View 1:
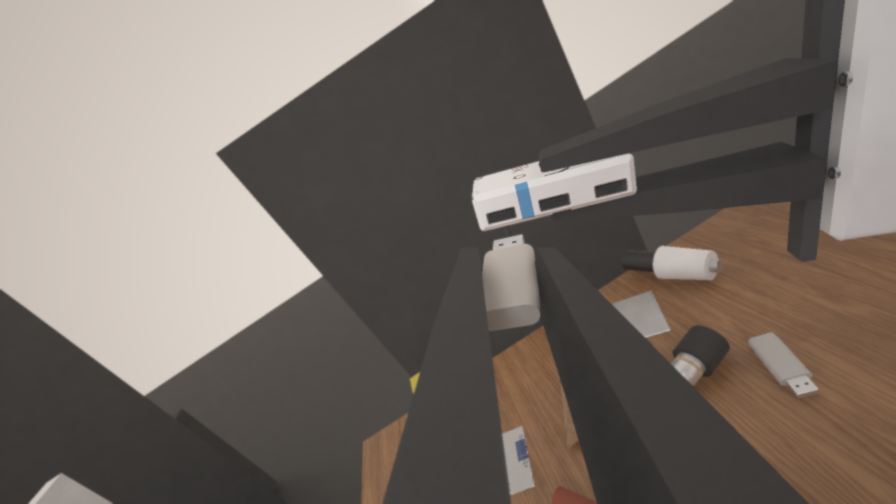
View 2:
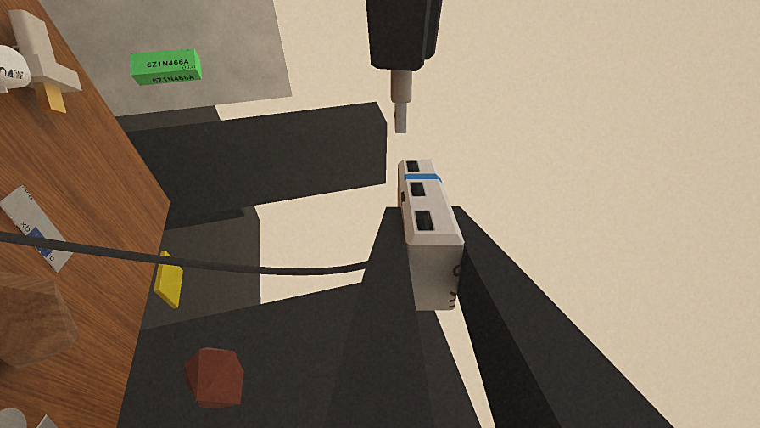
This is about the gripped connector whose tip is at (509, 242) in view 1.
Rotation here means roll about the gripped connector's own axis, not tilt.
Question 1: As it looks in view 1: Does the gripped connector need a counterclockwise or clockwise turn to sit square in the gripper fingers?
Clockwise
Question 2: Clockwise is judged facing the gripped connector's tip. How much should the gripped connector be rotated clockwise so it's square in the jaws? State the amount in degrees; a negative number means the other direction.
-16
